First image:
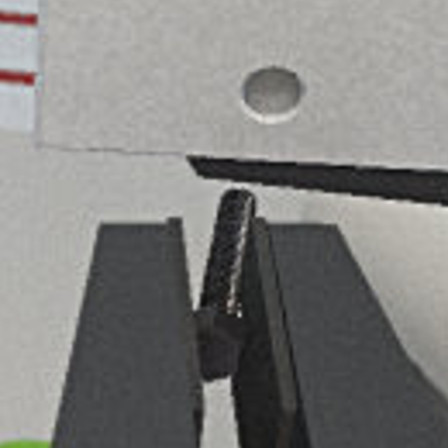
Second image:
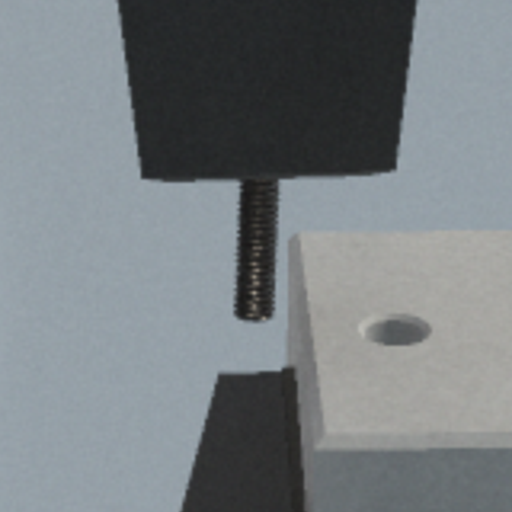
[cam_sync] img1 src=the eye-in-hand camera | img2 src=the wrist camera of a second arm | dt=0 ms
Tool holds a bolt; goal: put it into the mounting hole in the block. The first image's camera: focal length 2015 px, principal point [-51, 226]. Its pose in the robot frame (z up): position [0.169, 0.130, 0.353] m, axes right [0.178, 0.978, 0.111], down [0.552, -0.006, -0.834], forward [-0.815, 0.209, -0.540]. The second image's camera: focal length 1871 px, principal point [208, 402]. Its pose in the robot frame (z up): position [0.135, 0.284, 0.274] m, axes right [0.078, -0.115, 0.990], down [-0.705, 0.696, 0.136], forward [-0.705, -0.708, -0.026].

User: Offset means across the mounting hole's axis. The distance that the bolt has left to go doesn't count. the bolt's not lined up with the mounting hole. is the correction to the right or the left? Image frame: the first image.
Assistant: to the right
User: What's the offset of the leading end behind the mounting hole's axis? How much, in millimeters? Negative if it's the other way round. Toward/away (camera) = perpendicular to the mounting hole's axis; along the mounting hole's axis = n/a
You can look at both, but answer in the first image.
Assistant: 10
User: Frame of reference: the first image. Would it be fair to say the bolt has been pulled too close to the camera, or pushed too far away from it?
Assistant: pushed
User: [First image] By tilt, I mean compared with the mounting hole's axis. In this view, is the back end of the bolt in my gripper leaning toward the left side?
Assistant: Yes
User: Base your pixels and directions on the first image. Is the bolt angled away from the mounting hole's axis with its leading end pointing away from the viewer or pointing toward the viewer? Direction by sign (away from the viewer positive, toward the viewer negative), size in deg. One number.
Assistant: 3
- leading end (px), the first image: [238, 202]
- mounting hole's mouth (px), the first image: [272, 95]
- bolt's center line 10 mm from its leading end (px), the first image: [223, 280]
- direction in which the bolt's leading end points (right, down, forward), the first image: [0.22, -0.58, 0.78]
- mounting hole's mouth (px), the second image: [394, 329]
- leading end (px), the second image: [253, 316]
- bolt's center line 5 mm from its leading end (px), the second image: [256, 249]
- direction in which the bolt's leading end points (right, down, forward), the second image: [-0.03, 0.93, 0.37]
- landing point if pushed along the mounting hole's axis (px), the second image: [253, 320]
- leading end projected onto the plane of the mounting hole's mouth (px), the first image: [238, 199]
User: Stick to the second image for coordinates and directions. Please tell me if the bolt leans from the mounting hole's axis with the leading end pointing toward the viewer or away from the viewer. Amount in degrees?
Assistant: 7° toward
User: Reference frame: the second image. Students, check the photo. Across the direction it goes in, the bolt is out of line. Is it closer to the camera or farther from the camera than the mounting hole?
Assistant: Farther
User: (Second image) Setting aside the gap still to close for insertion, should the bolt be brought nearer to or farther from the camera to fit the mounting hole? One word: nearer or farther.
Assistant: nearer
